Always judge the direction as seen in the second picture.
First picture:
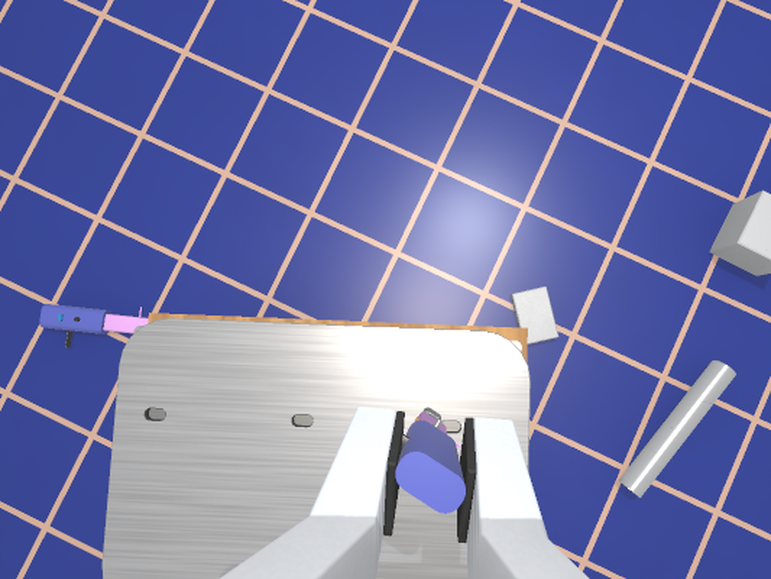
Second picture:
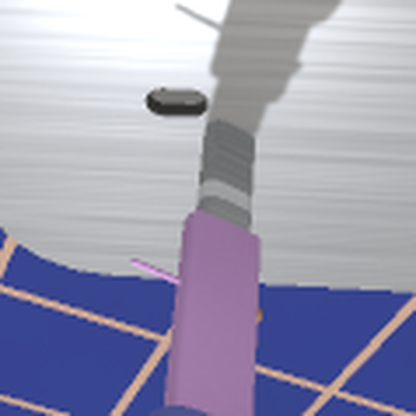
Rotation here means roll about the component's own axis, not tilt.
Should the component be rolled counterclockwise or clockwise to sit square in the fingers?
counterclockwise
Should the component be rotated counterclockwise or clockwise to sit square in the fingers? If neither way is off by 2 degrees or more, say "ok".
counterclockwise
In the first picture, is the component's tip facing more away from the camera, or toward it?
away
